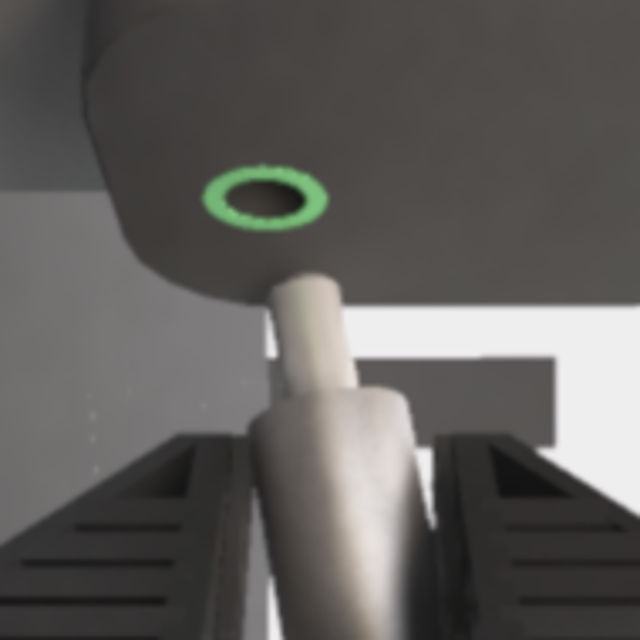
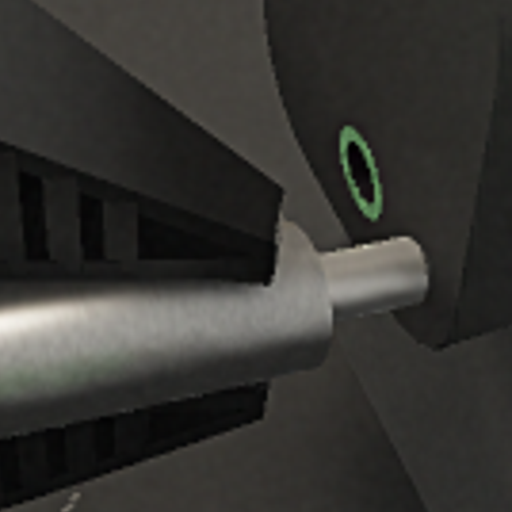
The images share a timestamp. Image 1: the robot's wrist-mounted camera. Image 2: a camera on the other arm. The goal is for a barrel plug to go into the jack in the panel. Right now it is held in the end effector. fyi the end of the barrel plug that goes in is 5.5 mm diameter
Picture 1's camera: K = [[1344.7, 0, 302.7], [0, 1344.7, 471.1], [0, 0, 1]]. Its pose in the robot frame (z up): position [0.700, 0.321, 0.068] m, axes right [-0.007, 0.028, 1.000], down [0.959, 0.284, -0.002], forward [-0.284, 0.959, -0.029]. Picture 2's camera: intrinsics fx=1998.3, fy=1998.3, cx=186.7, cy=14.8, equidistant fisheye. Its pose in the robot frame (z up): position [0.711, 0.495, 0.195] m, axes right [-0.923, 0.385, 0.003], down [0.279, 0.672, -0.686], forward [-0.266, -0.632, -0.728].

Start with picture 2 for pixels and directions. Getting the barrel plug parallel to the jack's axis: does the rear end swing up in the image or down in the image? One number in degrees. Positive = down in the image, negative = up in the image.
6
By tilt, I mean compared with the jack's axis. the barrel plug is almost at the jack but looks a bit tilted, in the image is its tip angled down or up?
its tip is angled down.
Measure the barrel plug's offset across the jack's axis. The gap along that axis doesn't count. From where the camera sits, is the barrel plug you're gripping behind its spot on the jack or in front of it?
In front
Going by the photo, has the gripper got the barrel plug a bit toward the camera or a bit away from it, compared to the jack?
A bit toward the camera, 8.4 mm.
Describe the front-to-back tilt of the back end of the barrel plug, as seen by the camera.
Leaning toward the camera
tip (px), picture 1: (300,285)
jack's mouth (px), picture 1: (265,199)
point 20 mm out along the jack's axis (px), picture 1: (260,483)
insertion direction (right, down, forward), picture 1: [0.01, -0.95, 0.31]
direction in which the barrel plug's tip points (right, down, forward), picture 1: [-0.17, -0.94, 0.31]
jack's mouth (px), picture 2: (360,173)
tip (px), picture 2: (419,268)
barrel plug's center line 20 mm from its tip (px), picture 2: (191,317)
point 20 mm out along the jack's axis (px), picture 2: (139,241)
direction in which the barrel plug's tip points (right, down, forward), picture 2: [0.92, -0.14, 0.38]
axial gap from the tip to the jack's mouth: 0.5 mm
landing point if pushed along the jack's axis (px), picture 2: (424,266)
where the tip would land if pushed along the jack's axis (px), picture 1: (300,279)
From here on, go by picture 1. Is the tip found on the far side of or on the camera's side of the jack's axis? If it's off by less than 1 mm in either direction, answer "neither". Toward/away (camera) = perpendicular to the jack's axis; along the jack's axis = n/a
far side
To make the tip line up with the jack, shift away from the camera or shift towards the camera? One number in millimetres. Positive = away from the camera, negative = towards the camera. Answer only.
-12.0
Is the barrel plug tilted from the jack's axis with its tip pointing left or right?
left
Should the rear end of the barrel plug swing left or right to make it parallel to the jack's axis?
left
